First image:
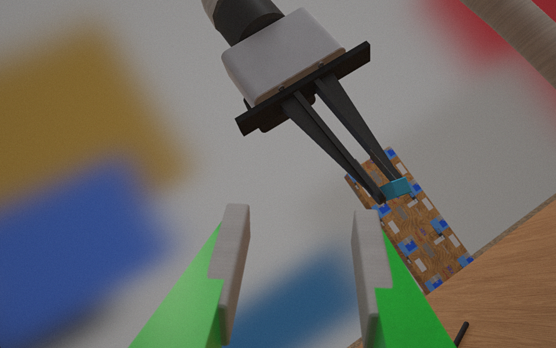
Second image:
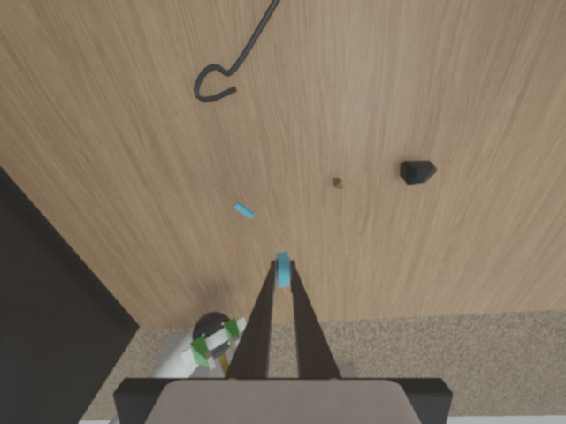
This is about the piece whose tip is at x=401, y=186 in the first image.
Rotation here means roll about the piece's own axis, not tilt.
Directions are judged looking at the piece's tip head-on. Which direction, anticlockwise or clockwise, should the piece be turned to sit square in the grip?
anticlockwise
